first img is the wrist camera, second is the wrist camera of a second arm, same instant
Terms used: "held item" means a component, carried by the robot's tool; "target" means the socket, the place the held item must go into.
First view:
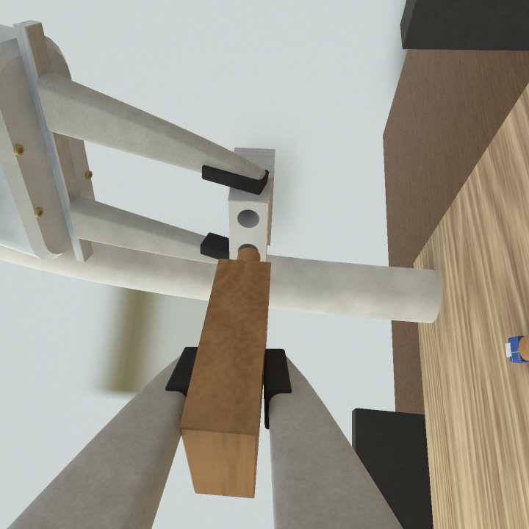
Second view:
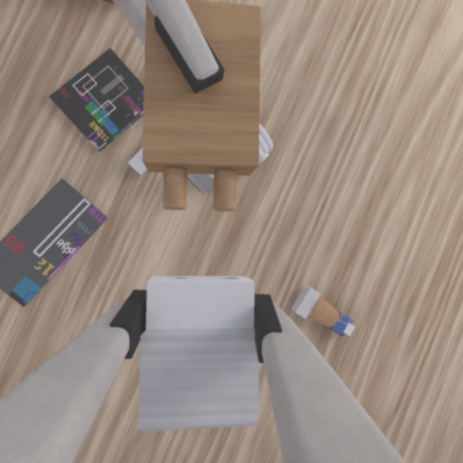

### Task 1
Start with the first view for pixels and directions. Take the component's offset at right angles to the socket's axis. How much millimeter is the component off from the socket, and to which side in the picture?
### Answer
2.0 mm to the right
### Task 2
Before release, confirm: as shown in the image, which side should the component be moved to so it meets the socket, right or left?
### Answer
Left
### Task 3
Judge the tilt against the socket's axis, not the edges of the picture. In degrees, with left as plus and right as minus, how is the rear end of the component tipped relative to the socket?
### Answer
+2°
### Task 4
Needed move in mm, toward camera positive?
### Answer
-0.8 mm
